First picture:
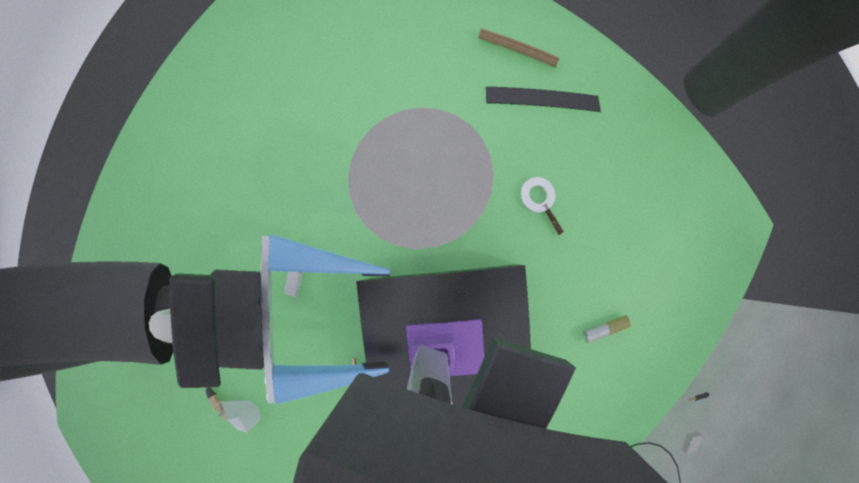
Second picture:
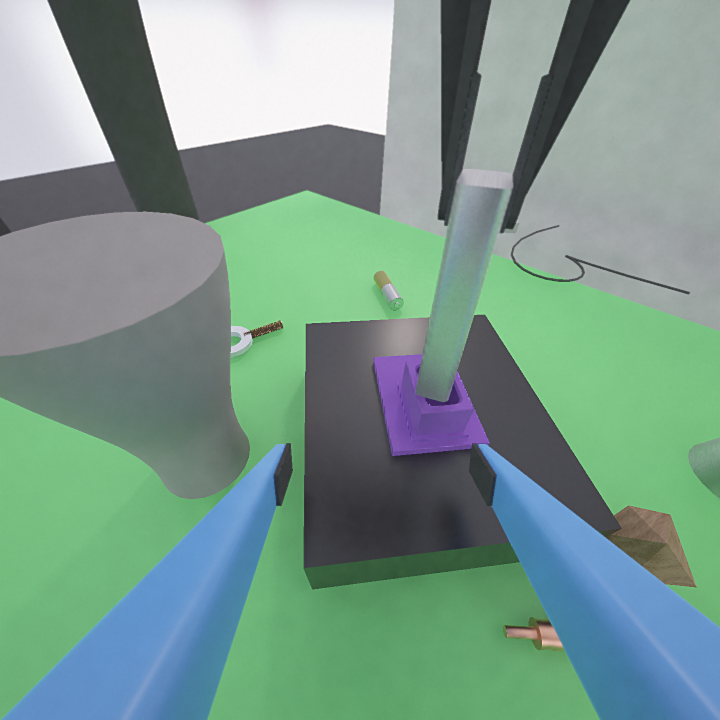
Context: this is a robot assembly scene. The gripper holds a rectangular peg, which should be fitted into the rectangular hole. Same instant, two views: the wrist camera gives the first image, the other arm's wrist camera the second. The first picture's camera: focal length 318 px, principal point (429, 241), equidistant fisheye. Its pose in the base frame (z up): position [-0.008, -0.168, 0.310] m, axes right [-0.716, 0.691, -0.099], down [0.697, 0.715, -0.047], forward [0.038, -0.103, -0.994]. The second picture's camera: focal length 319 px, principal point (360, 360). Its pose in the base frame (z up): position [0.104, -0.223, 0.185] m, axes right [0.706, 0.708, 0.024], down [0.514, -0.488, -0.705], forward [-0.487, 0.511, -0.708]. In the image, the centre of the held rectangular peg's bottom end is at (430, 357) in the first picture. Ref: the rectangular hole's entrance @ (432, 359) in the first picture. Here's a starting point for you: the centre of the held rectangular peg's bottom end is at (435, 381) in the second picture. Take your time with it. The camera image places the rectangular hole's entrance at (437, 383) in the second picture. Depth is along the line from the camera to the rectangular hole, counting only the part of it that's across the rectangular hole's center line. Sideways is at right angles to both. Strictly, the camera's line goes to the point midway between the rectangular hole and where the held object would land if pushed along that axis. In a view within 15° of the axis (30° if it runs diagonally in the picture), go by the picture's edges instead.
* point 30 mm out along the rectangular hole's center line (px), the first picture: (429, 372)
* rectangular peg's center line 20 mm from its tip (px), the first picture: (430, 366)
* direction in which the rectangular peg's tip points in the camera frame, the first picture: [0.02, 0.05, 1.00]
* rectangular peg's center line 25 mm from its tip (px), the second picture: (445, 337)
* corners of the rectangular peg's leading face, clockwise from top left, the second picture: (423, 361), (454, 368), (447, 403), (414, 394)
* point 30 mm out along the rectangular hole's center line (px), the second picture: (452, 334)
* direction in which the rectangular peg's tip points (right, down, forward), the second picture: [-0.02, 0.76, 0.65]
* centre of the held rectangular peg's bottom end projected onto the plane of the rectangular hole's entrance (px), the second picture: (433, 385)
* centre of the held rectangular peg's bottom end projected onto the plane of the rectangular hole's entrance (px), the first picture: (431, 356)

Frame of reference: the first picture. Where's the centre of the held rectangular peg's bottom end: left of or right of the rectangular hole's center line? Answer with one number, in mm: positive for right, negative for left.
-2.0

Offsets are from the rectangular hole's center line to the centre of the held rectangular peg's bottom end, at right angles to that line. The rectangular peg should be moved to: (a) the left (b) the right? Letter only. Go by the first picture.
b

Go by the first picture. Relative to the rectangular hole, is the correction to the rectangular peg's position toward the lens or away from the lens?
Away from the lens

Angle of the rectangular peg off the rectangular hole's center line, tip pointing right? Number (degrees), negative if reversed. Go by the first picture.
-4

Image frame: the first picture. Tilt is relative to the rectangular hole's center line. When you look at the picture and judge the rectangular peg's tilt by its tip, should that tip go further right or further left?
The tip should go further right.

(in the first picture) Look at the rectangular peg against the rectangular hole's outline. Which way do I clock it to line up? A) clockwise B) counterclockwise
B

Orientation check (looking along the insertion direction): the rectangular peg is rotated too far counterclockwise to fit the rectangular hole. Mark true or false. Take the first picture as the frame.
False

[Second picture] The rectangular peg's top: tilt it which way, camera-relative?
Toward the camera.

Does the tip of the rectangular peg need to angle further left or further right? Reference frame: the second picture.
Further left

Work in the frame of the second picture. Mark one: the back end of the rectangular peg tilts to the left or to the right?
left
